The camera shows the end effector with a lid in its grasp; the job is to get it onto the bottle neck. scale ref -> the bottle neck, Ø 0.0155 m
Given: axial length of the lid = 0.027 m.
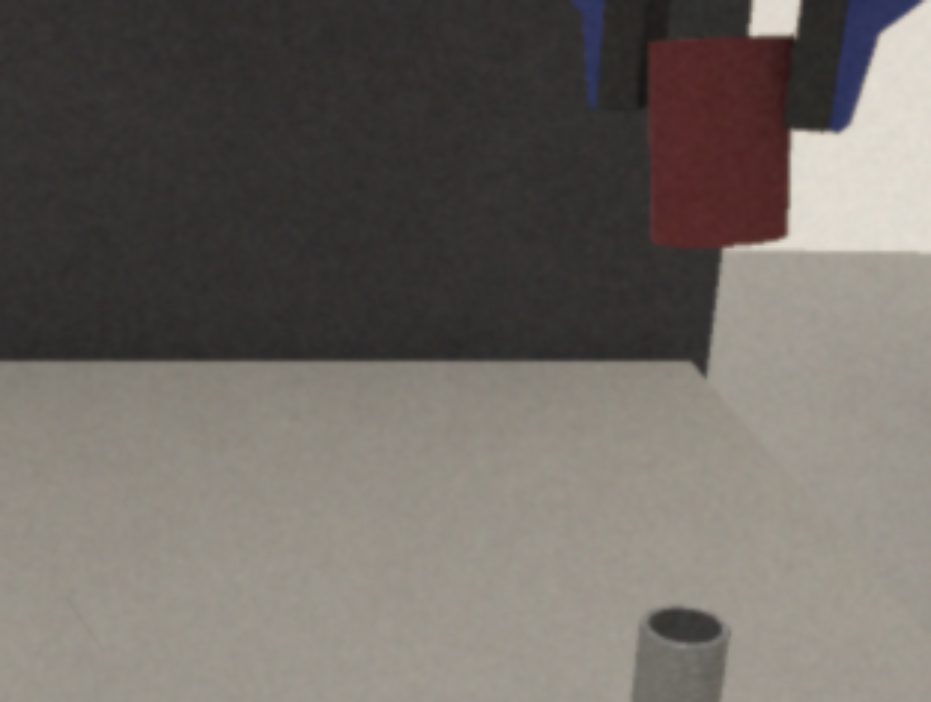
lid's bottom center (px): (719, 238)
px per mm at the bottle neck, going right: 5.9
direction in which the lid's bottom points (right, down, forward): [0.05, 0.92, 0.39]
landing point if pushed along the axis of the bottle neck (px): (671, 630)
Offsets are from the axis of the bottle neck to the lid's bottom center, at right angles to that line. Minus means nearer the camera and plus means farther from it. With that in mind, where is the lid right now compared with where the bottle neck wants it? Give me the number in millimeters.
-2.4 mm
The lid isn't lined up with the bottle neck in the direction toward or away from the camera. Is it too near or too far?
Too near
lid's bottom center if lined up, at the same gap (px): (734, 236)
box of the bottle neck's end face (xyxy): [639, 604, 730, 647]
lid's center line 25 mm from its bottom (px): (720, 55)
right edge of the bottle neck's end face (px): (730, 630)
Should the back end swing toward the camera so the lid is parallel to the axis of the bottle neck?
yes
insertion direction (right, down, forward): [-0.05, 0.88, 0.48]
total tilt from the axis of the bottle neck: 8°
